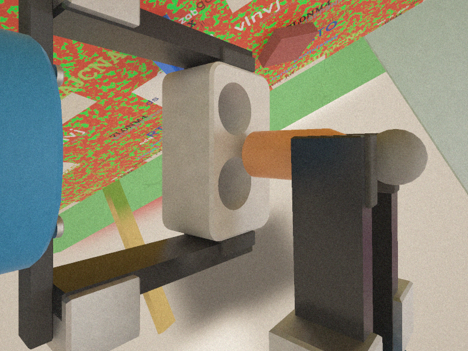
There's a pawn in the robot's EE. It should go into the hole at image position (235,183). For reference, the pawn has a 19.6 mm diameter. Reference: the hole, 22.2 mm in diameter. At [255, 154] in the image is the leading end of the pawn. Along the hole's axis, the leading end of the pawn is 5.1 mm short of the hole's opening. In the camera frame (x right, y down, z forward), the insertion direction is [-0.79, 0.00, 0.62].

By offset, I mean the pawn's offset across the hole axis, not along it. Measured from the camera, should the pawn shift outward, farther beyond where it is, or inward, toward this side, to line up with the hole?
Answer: Inward
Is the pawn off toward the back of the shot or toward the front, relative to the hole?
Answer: Toward the back
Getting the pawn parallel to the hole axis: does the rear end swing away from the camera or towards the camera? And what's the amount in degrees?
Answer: away, 2°
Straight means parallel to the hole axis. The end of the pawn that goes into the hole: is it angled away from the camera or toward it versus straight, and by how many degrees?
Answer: Away from the camera, 2°
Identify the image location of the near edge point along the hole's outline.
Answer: [218, 183]
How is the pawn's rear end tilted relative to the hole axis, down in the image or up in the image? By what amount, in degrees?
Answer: down, 1°
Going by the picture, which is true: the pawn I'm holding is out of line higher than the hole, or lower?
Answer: higher
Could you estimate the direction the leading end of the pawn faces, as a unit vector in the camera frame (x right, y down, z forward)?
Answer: [-0.76, -0.01, 0.65]
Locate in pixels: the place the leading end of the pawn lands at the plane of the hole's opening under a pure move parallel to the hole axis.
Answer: [246, 154]
